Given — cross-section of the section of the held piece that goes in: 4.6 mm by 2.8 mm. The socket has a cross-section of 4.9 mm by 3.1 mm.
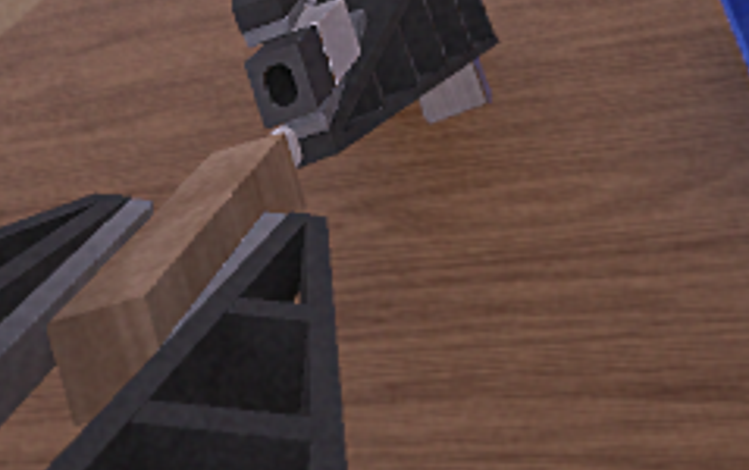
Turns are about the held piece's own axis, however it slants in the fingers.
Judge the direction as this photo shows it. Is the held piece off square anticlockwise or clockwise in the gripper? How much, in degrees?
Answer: 22° anticlockwise

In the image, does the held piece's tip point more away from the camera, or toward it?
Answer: away

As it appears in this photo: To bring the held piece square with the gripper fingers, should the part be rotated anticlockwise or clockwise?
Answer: clockwise

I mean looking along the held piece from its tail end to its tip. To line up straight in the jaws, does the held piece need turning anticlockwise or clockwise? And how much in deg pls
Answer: 22° clockwise

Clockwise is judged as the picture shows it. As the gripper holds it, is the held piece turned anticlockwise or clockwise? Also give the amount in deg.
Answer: 22° anticlockwise
